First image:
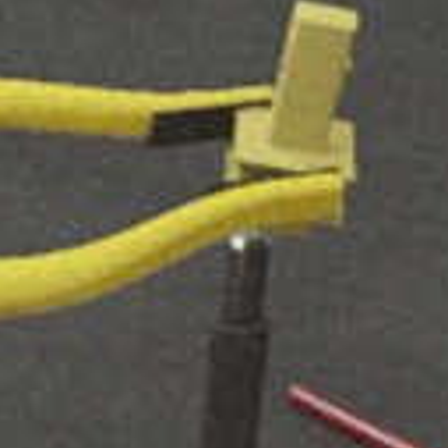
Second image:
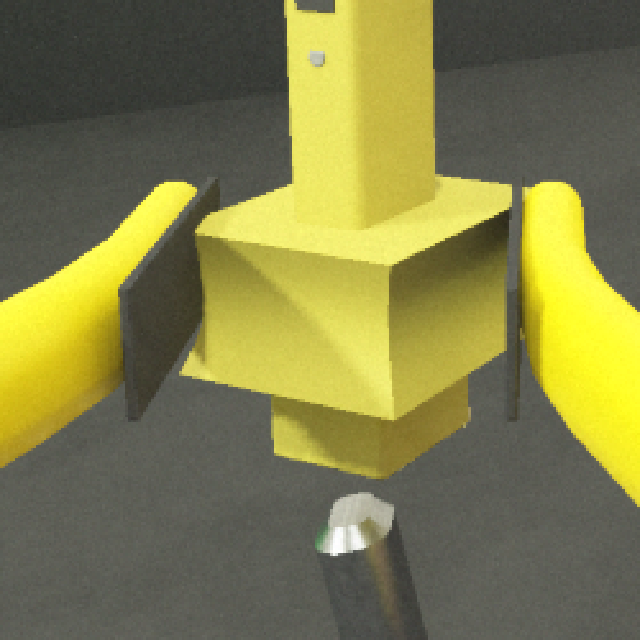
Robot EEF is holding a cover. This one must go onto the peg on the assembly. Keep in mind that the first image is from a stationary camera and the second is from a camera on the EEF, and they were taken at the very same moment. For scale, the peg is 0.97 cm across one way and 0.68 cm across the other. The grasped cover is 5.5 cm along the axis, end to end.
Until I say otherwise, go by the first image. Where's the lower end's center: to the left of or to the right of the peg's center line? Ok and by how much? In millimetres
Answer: right, 5.5 mm
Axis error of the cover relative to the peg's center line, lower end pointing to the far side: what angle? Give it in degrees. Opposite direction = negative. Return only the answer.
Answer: 10
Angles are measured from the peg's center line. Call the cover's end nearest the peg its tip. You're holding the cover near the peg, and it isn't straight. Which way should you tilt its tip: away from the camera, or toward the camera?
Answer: toward
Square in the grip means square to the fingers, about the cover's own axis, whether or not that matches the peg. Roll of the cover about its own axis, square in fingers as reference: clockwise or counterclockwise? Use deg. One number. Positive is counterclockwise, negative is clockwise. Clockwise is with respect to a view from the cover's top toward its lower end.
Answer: -28
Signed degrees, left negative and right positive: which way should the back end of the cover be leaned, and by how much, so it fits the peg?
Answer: -6°
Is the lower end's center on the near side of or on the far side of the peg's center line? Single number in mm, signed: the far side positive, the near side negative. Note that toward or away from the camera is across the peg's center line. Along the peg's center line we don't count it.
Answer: 0.2
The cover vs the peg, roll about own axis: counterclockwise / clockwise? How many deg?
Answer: clockwise, 28°
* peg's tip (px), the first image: [250, 233]
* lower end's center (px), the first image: [276, 218]
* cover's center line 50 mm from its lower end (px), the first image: [321, 35]
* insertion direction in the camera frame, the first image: [-0.17, 0.90, 0.39]
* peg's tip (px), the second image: [350, 510]
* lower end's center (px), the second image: [373, 438]
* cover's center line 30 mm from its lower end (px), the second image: [364, 114]
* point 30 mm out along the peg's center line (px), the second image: [266, 189]
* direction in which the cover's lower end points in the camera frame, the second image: [0.00, 0.96, 0.27]
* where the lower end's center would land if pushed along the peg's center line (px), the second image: [385, 481]
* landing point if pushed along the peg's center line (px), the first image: [274, 235]
